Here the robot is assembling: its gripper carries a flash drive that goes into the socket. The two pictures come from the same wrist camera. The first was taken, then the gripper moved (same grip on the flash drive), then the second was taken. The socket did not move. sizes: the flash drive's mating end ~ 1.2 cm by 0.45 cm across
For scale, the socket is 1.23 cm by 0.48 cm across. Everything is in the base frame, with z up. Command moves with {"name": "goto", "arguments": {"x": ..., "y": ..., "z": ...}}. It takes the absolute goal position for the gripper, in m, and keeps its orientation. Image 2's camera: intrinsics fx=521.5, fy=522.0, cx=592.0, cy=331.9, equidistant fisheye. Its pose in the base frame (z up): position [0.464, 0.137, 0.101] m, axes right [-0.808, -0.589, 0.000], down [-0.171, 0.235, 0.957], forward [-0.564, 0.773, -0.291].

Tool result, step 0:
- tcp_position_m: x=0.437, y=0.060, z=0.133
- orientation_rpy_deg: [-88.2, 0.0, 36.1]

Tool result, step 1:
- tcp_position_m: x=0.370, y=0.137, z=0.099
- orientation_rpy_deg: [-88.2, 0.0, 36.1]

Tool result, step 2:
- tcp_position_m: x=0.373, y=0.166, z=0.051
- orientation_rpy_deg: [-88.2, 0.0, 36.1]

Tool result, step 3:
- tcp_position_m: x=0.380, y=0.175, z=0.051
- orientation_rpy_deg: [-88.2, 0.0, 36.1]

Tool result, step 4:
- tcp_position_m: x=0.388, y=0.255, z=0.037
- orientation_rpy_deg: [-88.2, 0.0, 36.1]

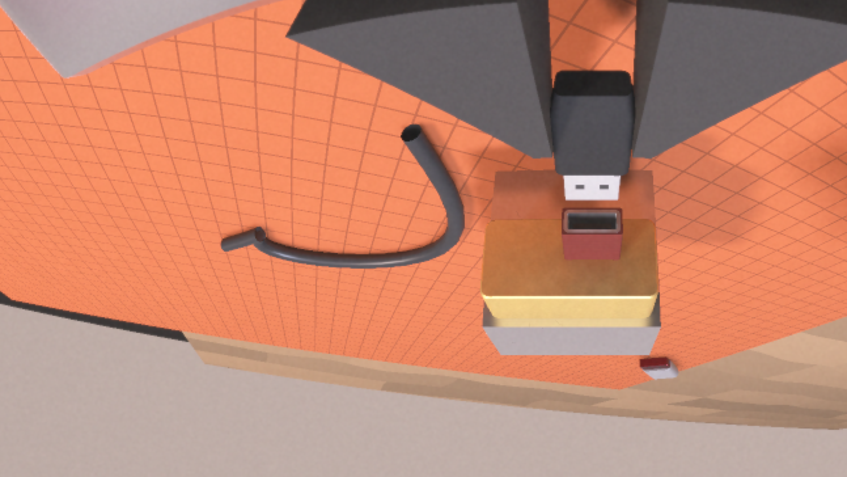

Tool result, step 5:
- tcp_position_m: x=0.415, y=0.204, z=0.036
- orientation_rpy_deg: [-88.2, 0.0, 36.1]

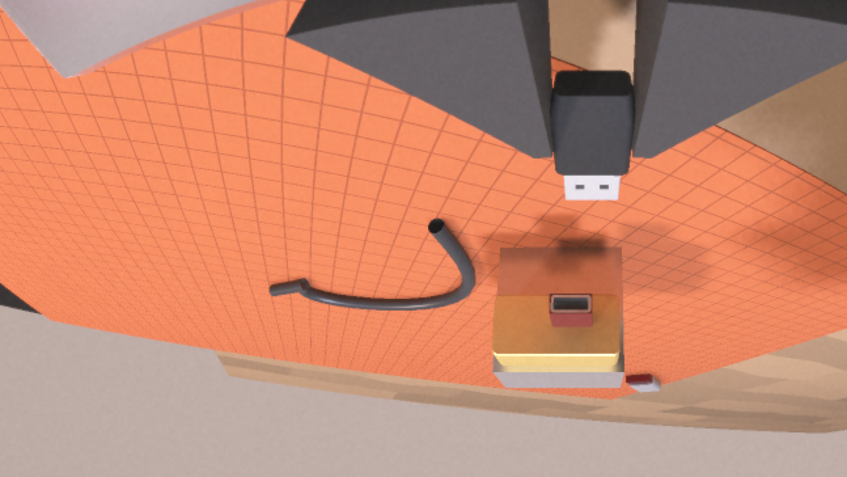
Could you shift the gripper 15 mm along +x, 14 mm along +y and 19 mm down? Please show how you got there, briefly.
Now at x=0.415, y=0.204, z=0.036
Move by x=0.015, y=0.014, z=-0.019
x: 0.415 + 0.015 = 0.430
y: 0.204 + 0.014 = 0.218
z: 0.036 - 0.019 = 0.017
So: {"name": "goto", "arguments": {"x": 0.430, "y": 0.218, "z": 0.017}}

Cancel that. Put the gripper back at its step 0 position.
{"name": "goto", "arguments": {"x": 0.437, "y": 0.060, "z": 0.133}}

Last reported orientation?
[-88.2, 0.0, 36.1]
